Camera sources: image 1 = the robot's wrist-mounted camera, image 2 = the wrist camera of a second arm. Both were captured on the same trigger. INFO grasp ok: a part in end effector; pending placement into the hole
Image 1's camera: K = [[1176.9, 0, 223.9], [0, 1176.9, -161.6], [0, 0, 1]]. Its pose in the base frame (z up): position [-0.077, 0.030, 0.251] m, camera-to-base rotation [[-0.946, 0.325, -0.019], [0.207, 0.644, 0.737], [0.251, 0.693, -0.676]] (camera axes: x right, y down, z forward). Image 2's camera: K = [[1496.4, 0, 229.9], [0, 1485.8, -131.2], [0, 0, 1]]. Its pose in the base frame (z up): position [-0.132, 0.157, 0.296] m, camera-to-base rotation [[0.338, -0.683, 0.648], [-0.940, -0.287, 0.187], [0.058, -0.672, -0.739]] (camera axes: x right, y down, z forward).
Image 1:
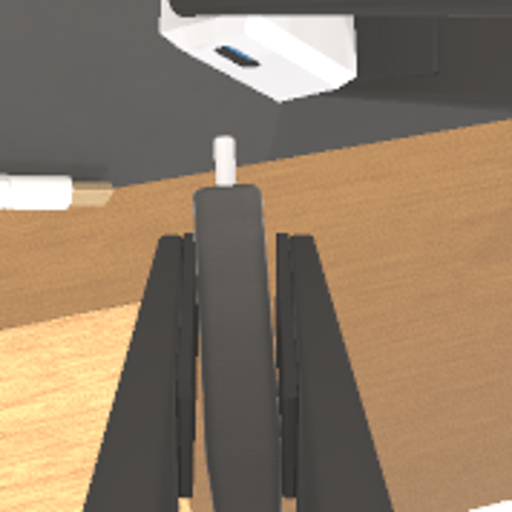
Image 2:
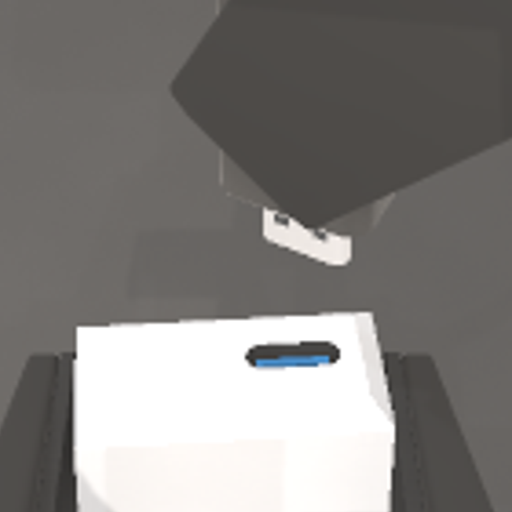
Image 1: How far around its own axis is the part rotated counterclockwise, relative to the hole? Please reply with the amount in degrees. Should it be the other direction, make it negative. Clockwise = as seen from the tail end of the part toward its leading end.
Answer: -33
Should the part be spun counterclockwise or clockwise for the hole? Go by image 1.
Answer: Counterclockwise
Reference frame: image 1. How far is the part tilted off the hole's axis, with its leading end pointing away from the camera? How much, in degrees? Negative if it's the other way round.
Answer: 1
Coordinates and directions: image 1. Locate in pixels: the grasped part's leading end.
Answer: x=224, y=146
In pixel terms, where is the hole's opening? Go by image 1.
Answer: x=237, y=57
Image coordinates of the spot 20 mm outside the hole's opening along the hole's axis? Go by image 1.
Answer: x=238, y=209
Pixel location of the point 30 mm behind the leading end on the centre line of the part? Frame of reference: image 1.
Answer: x=240, y=403
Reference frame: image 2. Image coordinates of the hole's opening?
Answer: x=293, y=354
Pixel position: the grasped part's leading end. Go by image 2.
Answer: x=306, y=245
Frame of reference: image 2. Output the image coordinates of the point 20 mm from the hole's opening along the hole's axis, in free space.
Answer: x=299, y=187
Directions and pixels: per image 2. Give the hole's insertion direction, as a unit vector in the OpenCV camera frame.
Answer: [-0.01, 0.87, 0.49]
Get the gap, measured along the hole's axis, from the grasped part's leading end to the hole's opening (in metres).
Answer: 0.0120 m
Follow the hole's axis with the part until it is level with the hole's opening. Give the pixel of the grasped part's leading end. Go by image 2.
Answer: x=301, y=341
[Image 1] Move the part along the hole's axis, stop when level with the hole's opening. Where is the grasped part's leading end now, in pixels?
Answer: x=224, y=57
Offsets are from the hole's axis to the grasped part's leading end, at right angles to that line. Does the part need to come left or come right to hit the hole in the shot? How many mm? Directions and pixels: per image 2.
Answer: Left, 0.8 mm
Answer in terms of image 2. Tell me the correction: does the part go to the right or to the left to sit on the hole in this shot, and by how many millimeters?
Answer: To the left, 0.8 millimeters
